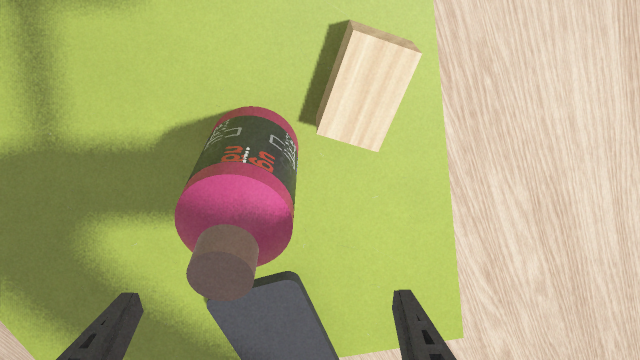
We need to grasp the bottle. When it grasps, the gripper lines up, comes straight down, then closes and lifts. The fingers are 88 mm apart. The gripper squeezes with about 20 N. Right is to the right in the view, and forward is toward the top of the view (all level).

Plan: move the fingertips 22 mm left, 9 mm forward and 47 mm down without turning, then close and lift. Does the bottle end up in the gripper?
No.

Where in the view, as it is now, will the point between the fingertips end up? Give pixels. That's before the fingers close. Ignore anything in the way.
(226, 204)

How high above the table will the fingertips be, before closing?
98 mm

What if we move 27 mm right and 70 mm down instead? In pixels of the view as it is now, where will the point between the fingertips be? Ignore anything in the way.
(336, 192)

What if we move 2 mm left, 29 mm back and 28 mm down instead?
(273, 298)

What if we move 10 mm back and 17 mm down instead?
(273, 285)

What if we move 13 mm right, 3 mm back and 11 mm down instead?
(305, 284)
